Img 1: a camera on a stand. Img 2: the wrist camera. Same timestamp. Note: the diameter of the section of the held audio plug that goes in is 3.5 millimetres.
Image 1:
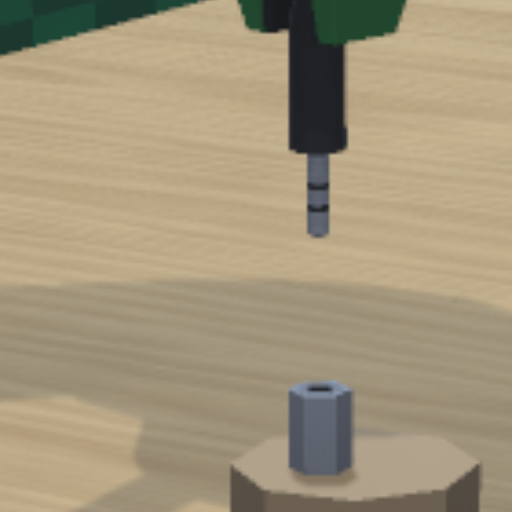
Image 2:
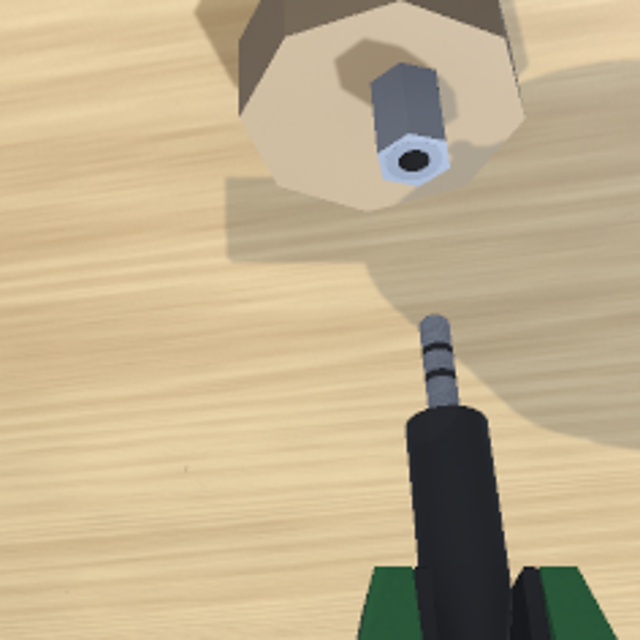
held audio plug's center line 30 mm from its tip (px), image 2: (462, 564)
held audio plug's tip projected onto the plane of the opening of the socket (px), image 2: (413, 160)
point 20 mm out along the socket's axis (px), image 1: (319, 267)
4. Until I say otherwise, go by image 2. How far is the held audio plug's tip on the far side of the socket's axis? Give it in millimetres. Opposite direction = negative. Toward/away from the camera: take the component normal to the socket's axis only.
0.0
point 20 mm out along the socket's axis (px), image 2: (429, 284)
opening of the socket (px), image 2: (413, 160)
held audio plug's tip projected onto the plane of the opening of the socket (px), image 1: (320, 388)
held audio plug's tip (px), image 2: (433, 320)
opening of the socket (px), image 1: (320, 388)
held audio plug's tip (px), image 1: (318, 235)
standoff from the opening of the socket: 25.2 mm
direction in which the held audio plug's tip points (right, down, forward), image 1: [0.02, 0.94, 0.33]
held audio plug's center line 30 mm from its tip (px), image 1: (317, 47)
